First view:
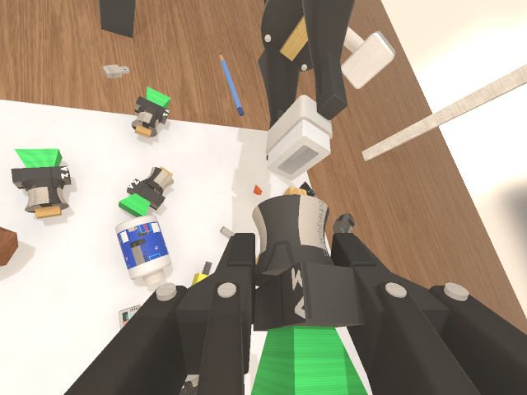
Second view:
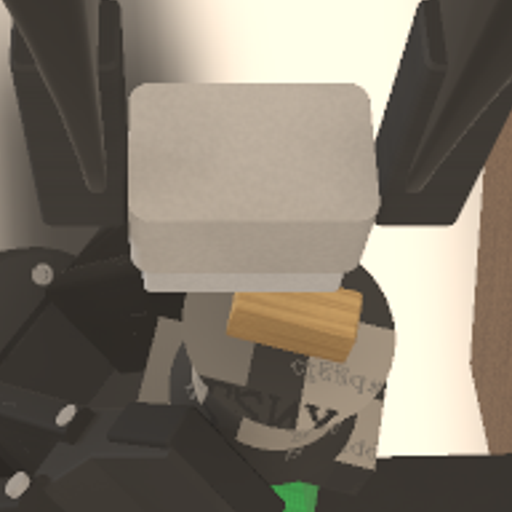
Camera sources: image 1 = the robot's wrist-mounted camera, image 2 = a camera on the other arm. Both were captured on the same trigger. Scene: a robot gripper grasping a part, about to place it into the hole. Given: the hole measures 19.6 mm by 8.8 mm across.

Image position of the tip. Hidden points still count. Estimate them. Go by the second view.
[299, 301]
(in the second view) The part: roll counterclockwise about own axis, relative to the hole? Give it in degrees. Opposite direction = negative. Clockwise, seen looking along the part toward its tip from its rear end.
13
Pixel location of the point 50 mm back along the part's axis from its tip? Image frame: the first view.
[298, 322]
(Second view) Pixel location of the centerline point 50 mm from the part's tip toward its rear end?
[253, 417]
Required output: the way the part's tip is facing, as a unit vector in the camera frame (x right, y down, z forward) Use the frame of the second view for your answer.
[0.07, -0.52, -0.85]
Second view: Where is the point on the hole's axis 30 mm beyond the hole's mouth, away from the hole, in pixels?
[229, 317]
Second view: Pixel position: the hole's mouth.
[240, 238]
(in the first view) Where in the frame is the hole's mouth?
[296, 161]
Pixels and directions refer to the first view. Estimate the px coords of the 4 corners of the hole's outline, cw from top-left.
[276, 167], [304, 144], [319, 153], [290, 175]
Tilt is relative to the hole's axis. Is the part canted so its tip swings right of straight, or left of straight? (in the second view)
Right
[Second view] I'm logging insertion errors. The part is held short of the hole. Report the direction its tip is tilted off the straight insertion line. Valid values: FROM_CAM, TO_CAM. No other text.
FROM_CAM
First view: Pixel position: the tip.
[288, 198]
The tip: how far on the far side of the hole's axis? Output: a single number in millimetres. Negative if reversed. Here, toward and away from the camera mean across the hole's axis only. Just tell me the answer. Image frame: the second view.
-1
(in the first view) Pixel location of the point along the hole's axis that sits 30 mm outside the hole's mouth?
[296, 219]
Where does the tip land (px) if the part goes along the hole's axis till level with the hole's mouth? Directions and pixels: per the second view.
[309, 261]
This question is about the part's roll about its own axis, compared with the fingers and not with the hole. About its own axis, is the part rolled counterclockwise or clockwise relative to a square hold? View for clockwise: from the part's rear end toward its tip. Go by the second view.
Clockwise
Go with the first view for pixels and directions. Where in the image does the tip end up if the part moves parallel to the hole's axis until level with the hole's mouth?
[289, 174]
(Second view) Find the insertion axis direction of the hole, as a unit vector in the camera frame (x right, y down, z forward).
[0.00, -0.47, -0.88]
